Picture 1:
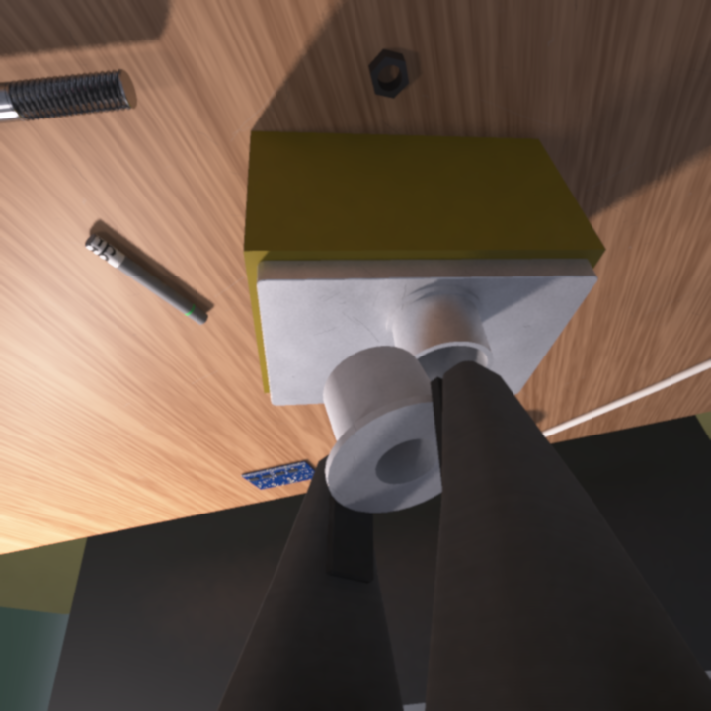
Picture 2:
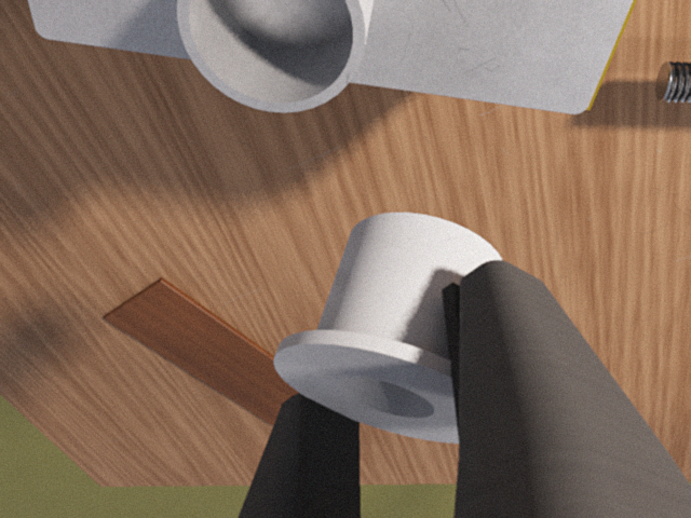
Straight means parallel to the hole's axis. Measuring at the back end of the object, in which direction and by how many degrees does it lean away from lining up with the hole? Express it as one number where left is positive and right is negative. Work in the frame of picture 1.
-13°
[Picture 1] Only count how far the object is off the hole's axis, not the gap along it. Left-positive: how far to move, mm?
-21 mm
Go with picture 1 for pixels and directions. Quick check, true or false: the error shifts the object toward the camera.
True
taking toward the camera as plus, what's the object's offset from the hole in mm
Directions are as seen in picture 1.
+33 mm
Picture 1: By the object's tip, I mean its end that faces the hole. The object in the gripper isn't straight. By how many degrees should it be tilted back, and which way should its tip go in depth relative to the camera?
12°, tip toward the camera
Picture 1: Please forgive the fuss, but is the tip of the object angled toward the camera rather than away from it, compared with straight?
No
